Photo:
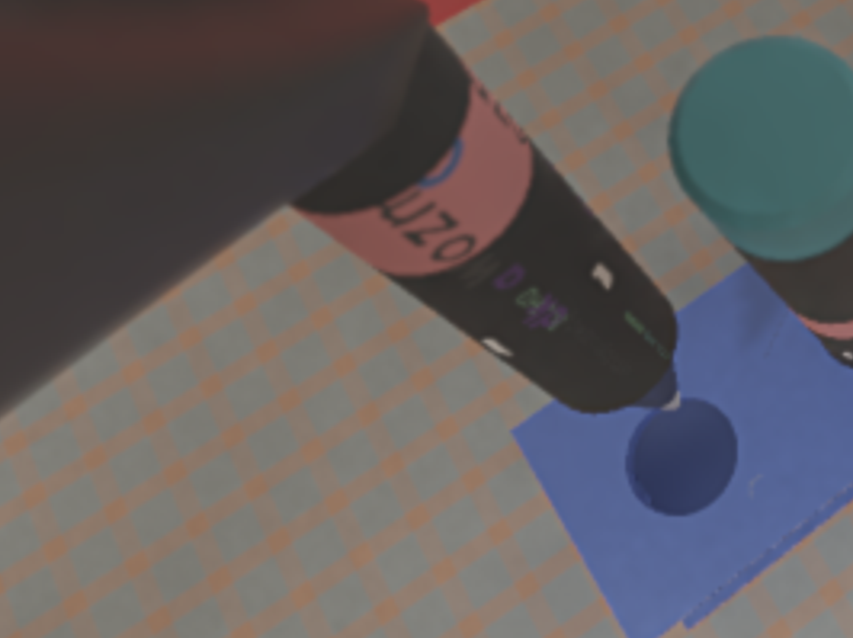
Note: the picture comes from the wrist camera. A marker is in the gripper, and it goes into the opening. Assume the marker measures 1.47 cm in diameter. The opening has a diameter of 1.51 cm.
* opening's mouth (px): (681, 455)
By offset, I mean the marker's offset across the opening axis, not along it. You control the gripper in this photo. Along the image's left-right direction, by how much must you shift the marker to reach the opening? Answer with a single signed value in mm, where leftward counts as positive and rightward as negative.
+2.7 mm
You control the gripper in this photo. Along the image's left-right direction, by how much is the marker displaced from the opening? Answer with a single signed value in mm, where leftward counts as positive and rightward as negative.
-2.7 mm
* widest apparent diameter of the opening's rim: 123 px
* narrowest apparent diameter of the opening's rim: 108 px
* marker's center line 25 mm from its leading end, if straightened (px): (618, 384)
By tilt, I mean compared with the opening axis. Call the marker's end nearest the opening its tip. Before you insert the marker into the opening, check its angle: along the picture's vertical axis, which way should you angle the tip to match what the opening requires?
Up
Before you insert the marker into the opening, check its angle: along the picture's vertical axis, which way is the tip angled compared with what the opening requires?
Down
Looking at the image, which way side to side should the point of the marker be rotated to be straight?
Left
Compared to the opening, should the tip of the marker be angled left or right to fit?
Left.
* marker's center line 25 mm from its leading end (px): (605, 339)
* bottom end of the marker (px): (674, 403)
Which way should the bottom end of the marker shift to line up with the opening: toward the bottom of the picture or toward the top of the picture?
down
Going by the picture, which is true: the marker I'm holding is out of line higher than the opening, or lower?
higher
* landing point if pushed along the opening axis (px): (705, 414)
